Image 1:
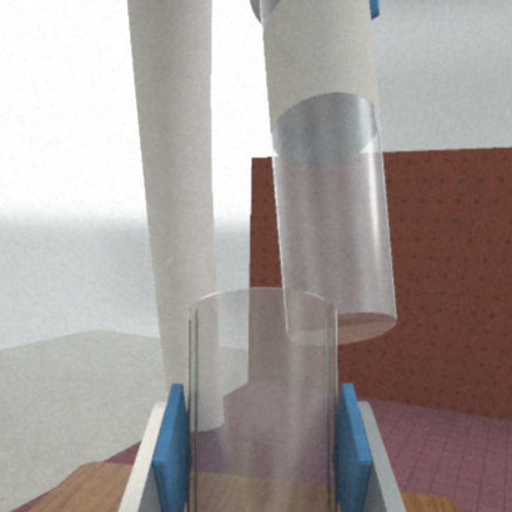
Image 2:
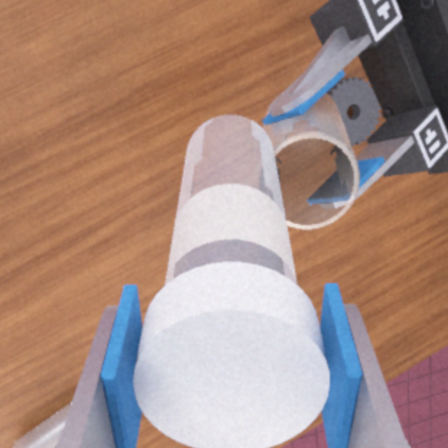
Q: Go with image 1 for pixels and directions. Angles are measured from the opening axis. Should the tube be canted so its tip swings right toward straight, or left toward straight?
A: Left
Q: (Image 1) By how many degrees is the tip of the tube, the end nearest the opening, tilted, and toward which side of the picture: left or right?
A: 4° to the right
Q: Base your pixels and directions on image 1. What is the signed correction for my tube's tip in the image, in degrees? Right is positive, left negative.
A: -4°
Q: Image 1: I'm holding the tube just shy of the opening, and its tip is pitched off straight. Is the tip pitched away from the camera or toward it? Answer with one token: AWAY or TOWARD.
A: AWAY
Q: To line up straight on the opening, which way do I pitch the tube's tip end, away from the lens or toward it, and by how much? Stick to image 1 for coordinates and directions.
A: Toward the lens, 2°
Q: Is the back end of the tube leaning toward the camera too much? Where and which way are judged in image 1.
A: Yes
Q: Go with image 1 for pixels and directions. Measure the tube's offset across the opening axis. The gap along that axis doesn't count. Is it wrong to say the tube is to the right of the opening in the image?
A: No
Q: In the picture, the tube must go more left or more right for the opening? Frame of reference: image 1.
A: More left
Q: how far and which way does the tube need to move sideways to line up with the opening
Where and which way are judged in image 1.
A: 17 mm left
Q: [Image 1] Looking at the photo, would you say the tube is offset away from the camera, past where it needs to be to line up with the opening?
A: Yes
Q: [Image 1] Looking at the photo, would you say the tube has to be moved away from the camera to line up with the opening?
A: No
